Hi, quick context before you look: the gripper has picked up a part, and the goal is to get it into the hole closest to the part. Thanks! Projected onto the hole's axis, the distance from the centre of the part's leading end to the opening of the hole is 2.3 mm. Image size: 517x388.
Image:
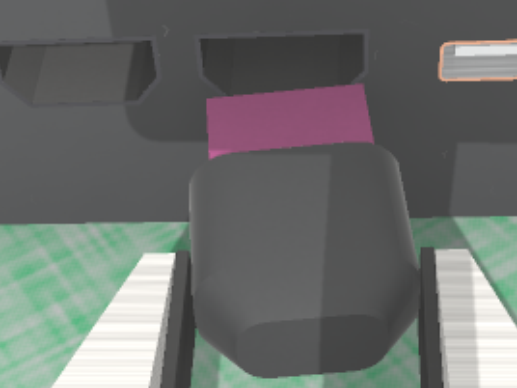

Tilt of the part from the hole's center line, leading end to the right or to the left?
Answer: Left

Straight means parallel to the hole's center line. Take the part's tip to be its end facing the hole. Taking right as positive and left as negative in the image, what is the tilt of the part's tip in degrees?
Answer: -6°

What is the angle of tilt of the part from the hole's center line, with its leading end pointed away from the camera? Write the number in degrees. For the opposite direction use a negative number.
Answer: 1

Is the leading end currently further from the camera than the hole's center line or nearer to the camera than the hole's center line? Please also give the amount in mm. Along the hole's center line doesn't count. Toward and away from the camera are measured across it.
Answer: Further, 6.1 mm

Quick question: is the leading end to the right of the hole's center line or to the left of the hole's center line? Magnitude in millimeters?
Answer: Right, 0.7 mm

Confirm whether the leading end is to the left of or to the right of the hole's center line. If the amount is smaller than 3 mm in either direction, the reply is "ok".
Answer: ok

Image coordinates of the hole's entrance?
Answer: (282, 66)

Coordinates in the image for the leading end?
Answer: (285, 117)

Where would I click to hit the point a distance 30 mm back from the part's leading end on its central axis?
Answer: (305, 291)

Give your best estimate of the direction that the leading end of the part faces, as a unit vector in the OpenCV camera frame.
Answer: [-0.04, -0.77, 0.63]

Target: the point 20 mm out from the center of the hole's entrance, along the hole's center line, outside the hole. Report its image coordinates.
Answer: (277, 177)

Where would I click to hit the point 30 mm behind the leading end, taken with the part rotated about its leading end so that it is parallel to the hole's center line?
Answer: (277, 293)

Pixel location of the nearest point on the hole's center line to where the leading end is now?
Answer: (282, 78)

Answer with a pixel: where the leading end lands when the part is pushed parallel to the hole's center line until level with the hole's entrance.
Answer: (286, 106)
